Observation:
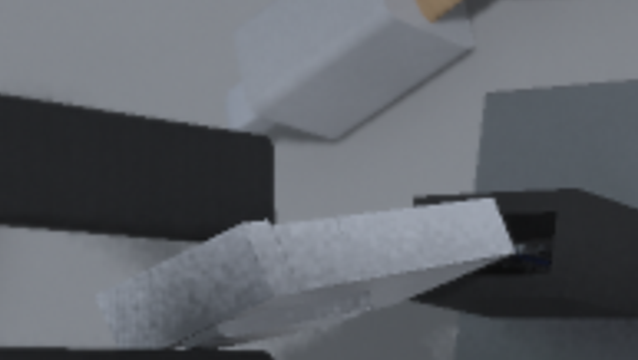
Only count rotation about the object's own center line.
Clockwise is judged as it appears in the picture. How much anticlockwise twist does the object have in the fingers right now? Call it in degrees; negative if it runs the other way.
17

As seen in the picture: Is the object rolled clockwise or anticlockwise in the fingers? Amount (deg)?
17° anticlockwise
